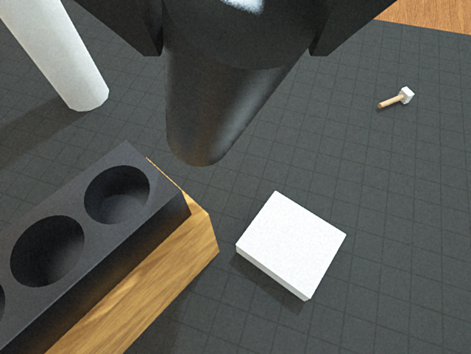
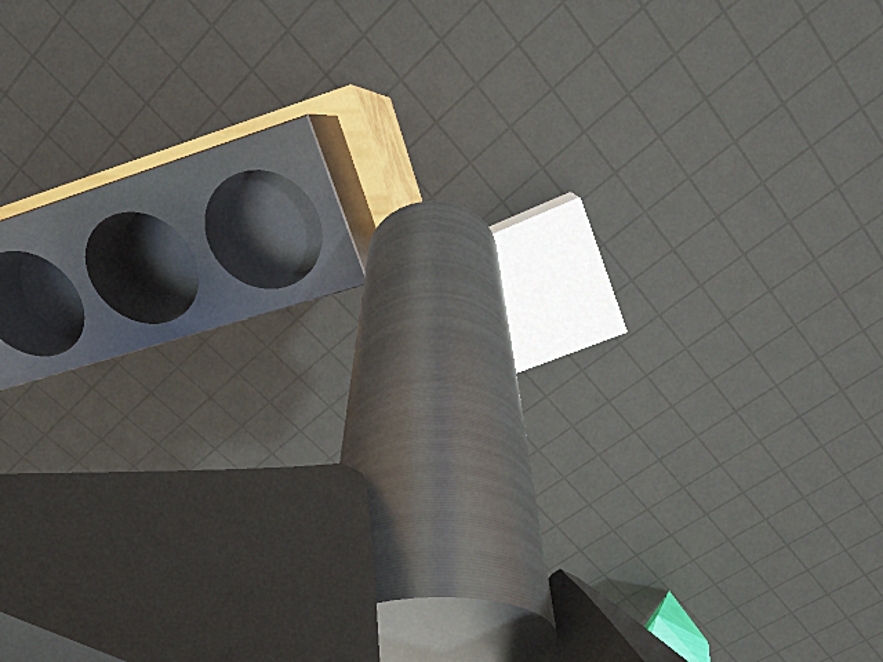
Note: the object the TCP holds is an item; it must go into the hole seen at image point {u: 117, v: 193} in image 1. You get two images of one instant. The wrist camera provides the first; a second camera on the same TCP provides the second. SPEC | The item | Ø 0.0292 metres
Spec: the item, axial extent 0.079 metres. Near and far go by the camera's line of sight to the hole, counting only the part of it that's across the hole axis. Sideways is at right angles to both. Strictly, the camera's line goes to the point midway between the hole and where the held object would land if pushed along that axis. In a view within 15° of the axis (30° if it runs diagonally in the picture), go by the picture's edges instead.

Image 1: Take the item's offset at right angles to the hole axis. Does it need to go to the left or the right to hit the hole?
left
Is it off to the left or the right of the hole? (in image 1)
right
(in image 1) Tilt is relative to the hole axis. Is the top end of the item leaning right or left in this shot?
Right.
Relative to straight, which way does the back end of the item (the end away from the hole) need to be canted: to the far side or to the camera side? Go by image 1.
Far side
